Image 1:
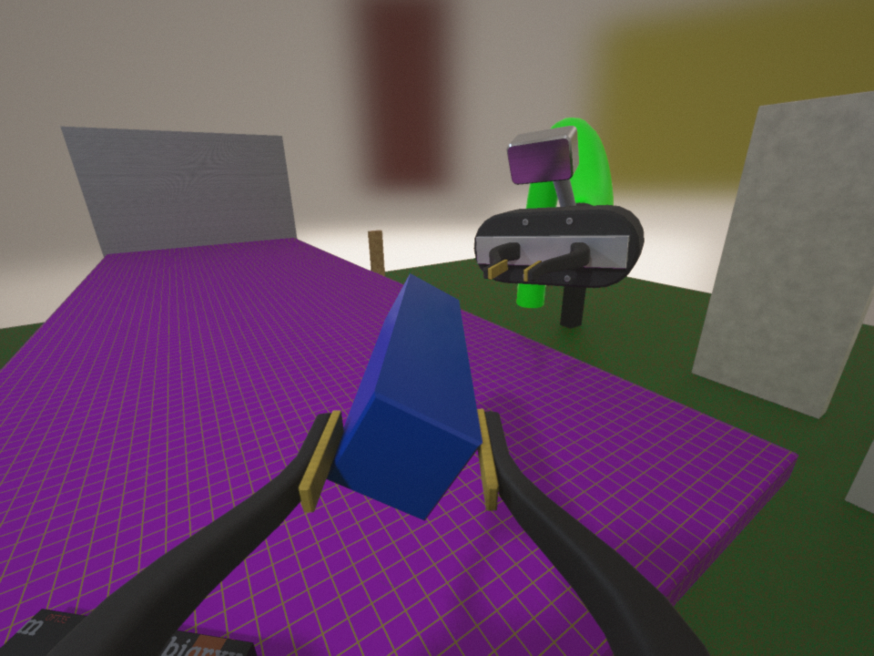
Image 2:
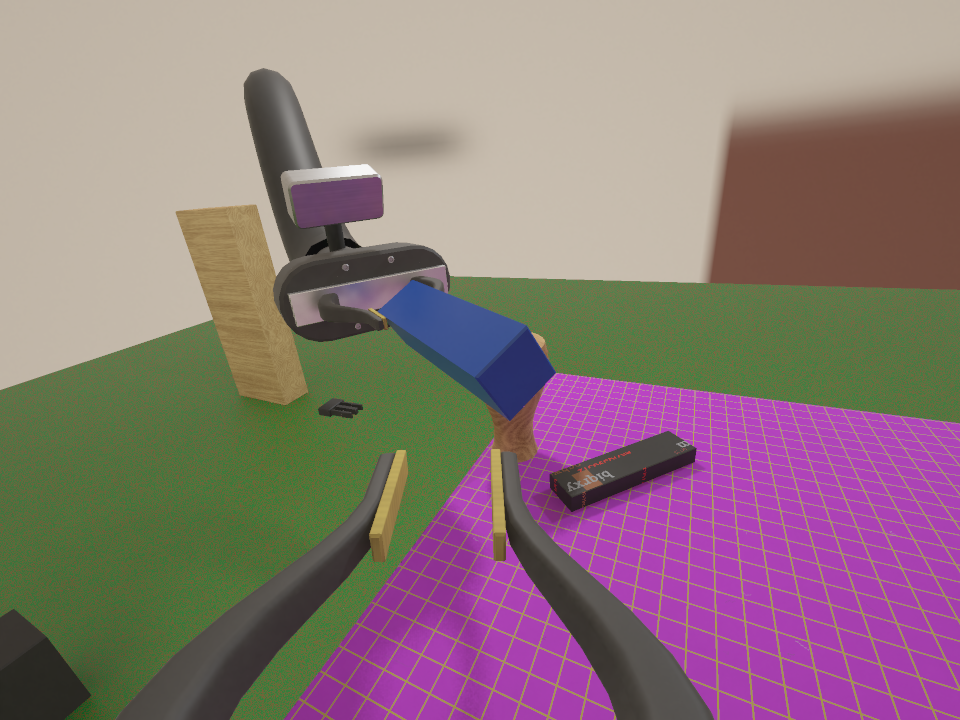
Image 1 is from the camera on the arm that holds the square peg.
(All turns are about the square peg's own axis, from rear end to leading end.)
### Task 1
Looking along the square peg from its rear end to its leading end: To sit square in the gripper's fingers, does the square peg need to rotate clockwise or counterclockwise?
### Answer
counterclockwise
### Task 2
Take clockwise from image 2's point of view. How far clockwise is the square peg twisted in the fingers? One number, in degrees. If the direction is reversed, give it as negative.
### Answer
-30.3
